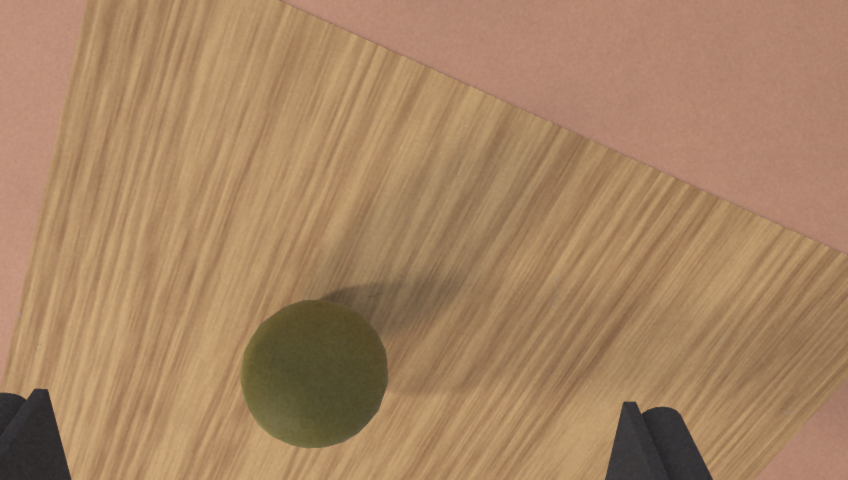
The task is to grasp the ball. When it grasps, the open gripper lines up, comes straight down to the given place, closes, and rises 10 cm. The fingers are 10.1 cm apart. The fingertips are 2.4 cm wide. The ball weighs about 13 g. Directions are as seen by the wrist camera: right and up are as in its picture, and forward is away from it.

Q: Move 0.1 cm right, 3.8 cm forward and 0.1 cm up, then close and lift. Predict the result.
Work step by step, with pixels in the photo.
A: Open fingertips: [149, 389] and [573, 398]
Their height above the table: 1.9 cm
Way in: clear.
The fingers overlap it by 1.6 cm from their tips.
Width at the pads: 3.3 cm
Once gripped, the pads press on it about 10° from head-on.
Weight: about 13 g
Center of mass: [315, 372], 0.5 cm horizontally from the middle of where it's gripped
The pads can hold that.
Answer: It's held firmly, and lifts cleanly.

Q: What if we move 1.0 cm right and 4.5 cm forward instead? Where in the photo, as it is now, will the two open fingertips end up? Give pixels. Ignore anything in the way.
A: [198, 386] and [604, 395]
